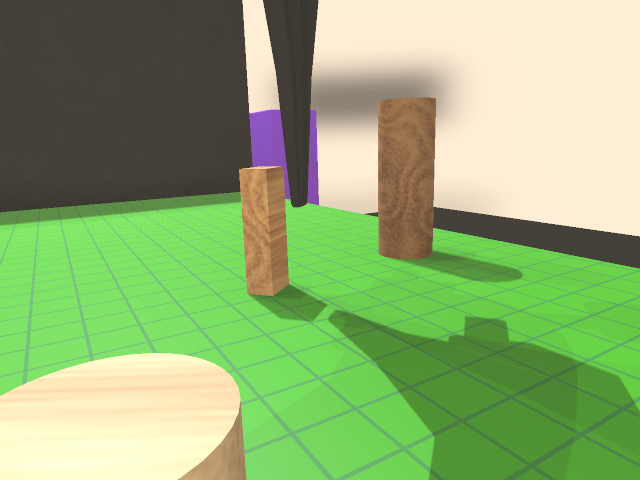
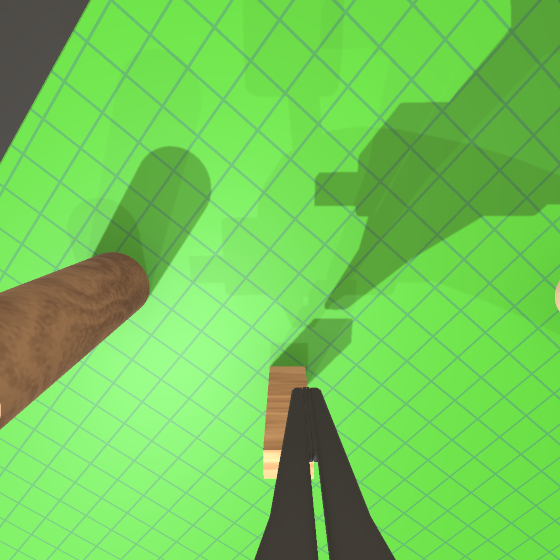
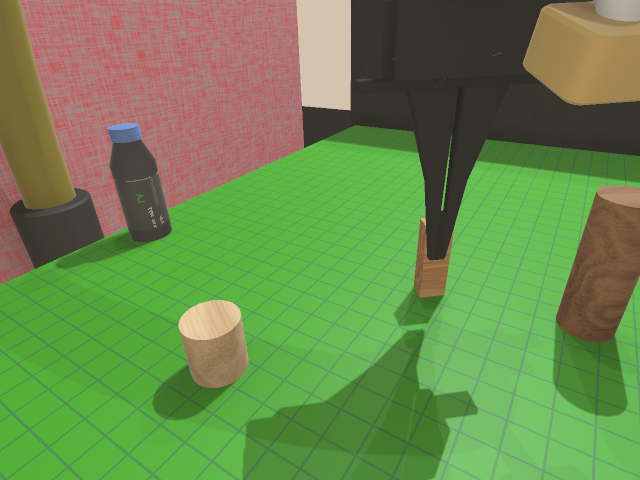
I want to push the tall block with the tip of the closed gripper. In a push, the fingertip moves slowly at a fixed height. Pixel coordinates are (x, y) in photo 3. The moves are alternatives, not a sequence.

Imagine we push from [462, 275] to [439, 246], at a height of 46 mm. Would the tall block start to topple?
Yes

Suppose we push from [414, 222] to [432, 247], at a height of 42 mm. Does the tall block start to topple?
Yes.
